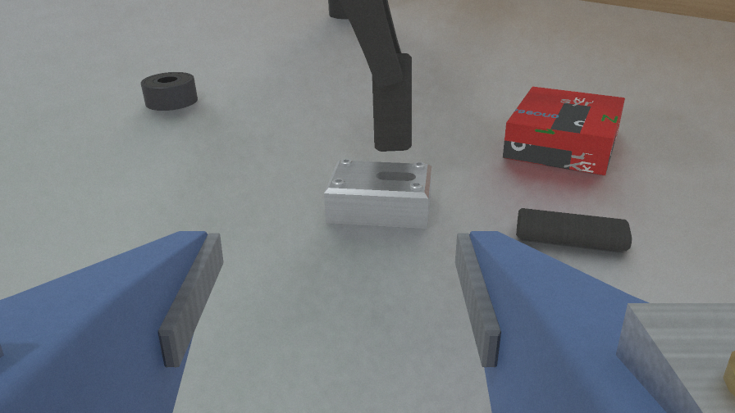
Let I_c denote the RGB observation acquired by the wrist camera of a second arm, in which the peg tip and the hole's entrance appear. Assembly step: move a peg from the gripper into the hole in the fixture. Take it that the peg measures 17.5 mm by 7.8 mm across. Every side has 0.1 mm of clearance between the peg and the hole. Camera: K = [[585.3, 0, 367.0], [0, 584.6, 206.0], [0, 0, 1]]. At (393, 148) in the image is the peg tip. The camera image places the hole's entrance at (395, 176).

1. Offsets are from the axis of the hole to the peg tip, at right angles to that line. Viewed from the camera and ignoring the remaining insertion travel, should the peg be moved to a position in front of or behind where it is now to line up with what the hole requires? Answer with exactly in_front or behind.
in_front
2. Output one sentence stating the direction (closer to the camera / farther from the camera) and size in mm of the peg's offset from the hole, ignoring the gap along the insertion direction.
The peg is 21.0 mm farther from the camera.
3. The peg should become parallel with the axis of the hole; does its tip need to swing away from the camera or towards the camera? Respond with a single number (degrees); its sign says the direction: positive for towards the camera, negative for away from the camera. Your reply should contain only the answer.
-1
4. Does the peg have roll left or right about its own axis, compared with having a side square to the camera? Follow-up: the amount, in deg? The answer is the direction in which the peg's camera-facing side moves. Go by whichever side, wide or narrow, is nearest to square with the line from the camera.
right, 4 degrees
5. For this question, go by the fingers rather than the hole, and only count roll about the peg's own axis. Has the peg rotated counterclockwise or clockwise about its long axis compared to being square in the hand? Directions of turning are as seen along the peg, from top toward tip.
counterclockwise
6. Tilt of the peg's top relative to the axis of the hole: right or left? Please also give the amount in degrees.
left, 1 degree
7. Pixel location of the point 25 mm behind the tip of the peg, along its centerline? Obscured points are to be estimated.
(392, 97)
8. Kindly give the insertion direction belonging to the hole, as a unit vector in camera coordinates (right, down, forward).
[0.02, 0.86, 0.50]
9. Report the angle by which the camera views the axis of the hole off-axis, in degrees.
63 degrees
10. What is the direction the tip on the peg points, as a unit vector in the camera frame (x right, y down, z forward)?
[0.04, 0.87, 0.49]
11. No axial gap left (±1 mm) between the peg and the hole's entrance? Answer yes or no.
no
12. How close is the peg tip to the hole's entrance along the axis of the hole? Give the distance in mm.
3.7 mm
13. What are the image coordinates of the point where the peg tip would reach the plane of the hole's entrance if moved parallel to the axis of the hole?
(393, 155)
